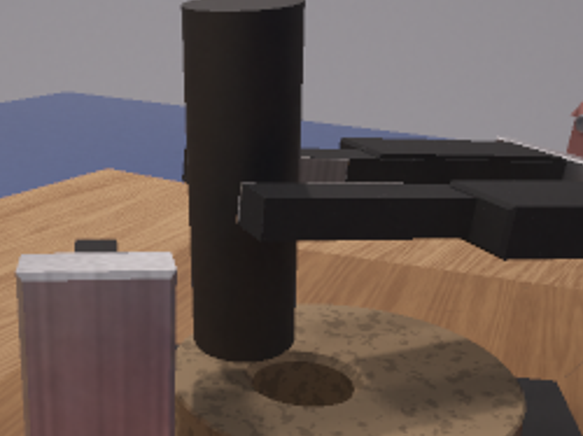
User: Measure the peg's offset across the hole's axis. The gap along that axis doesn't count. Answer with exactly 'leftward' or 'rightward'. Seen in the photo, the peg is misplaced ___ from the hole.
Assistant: leftward
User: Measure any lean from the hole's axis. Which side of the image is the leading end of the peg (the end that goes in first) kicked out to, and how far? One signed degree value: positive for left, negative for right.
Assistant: -2°
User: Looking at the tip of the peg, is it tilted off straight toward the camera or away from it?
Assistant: Away
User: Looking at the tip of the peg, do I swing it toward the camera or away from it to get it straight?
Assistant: Toward
